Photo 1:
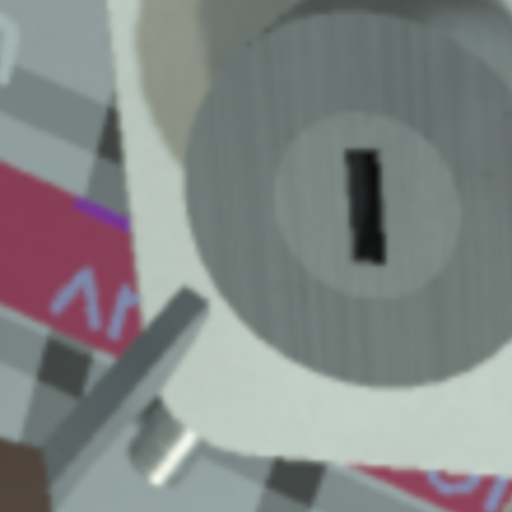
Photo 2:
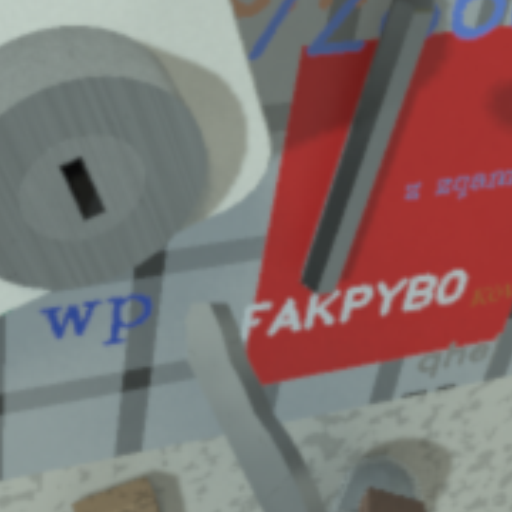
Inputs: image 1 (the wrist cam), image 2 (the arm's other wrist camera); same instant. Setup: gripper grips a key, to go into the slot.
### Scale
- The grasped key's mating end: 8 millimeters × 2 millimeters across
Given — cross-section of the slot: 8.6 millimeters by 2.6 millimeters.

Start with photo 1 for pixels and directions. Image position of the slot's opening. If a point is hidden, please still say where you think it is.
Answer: (366, 206)
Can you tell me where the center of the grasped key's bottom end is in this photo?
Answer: (189, 319)
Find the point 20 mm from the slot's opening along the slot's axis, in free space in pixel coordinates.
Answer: (262, 317)
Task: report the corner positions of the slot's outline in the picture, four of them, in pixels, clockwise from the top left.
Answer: (344, 148), (379, 149), (387, 264), (352, 262)
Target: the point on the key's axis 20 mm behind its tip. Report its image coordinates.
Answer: (66, 461)
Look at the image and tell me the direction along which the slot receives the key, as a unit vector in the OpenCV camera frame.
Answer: [0.43, -0.51, 0.75]
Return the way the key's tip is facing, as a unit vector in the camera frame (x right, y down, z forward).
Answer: [0.41, -0.54, 0.73]
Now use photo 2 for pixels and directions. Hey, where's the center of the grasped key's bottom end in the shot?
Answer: (197, 312)
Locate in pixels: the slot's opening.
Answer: (82, 189)
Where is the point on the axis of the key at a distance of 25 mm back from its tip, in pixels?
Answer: (290, 492)
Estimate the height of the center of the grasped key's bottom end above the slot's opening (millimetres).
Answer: 21.4 mm
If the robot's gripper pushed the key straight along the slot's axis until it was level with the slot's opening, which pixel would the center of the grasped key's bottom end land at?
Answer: (122, 172)
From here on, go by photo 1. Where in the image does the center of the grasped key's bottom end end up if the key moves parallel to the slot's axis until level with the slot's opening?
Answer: (305, 201)
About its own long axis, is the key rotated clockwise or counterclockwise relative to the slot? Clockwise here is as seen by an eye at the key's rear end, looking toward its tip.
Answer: clockwise
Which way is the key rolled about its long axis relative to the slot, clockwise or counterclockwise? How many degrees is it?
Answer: clockwise, 32.5°
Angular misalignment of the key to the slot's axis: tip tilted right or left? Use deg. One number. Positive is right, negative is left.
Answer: -1.2
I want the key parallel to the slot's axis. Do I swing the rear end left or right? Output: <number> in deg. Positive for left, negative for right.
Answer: 1.2
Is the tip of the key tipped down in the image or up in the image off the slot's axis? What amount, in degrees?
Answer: up, 2.0°
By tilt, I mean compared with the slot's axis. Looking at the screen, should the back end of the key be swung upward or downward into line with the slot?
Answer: upward
